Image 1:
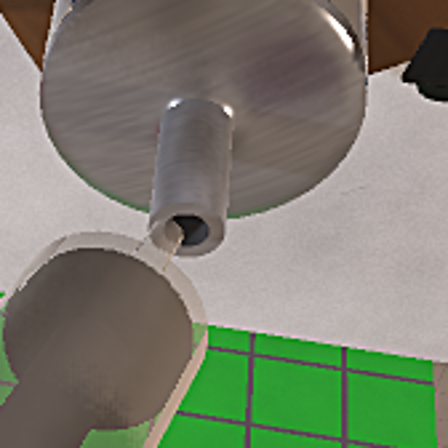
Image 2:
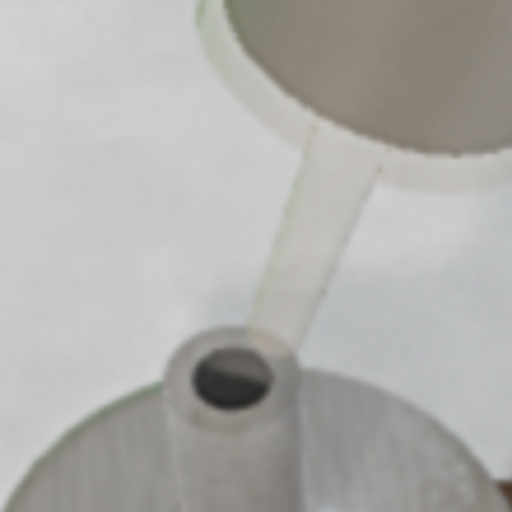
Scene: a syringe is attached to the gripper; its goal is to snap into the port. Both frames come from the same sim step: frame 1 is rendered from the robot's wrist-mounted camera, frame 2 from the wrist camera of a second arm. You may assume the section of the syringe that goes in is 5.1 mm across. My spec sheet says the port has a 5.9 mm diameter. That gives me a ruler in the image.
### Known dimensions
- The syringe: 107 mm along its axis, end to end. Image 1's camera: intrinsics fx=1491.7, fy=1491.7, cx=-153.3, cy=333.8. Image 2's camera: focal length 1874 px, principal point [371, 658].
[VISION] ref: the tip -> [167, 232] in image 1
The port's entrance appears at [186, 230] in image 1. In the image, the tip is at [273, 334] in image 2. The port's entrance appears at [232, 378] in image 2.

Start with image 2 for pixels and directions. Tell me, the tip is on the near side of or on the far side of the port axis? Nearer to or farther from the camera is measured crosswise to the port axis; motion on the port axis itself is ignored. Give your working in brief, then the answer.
Image 2: tip at [273, 334], port at [232, 378]
Image 1: tip at [167, 232], port at [186, 230]
Let g be the gap along the axis, d the offset away from image 2's camera, and s the offset to the right in image 2
s ≈ 3.2 mm
In image 2 it looks 2.8 mm out along the axis: 0.63 g + 0.78 d - 0.01 s = 2.8
In image 1 it looks -2.4 mm across the axis (right is positive): -0.89 d - 0.45 s = -2.4
Solving: g = 3.2 mm, d = 1.1 mm
Answer: Far side
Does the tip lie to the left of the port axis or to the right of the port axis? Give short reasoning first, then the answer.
Tip at [273, 334], port at [232, 378]
Gap along the axis ≈ 3.2 mm
Pushed straight in, it lands at [275, 363]
Its miss has a component of 44.3 px right
Scale that way ≈ 13.91 px/mm
Offset = 44.3 / 13.91 = 3.2 mm
Answer: Right
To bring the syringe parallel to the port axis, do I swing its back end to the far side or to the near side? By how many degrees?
6° to the near side
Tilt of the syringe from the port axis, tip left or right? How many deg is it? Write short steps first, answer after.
Tip at [273, 334]
20 mm back along its center line: [363, 107]
If it were straight, that would be at [258, 121]
The difference has a component of 107.6 px right
At about 16.1 px/mm, that's 107.6 / 16.1 = 6.7 mm
Its back end leans asin(6.7 / 20) = 20° that way, so its tip points left
Answer: 20° left
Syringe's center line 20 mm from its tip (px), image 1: [119, 306]
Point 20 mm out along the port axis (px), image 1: [175, 341]
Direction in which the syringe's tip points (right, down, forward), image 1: [0.45, -0.49, 0.74]
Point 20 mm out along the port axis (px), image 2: [211, 176]
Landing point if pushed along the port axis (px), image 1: [169, 215]
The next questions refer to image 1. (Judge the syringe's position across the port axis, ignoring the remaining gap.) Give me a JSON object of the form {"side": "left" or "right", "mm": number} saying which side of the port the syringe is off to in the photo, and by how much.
{"side": "left", "mm": 2.4}
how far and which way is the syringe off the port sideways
2.4 mm left
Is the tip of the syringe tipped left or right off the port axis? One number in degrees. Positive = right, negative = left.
+14
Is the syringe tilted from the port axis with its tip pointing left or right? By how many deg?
14° right
